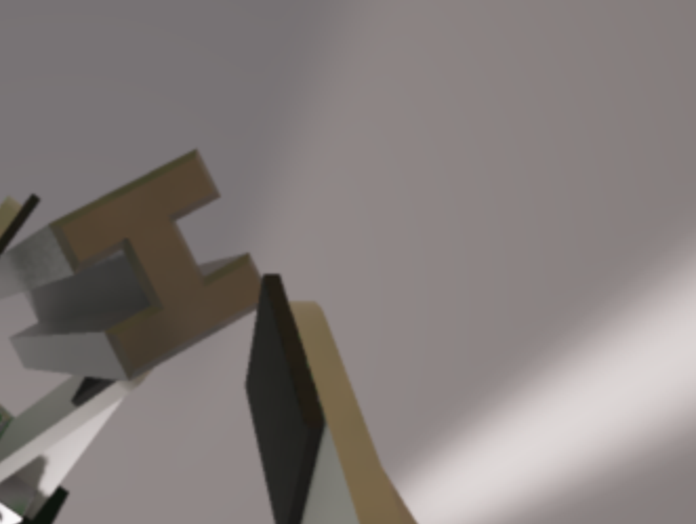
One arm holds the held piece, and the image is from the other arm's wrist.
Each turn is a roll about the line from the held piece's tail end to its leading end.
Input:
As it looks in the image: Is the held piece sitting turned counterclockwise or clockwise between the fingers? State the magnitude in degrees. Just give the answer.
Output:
Clockwise, 25°

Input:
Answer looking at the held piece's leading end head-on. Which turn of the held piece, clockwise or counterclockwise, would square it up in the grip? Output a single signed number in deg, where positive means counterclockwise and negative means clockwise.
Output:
25
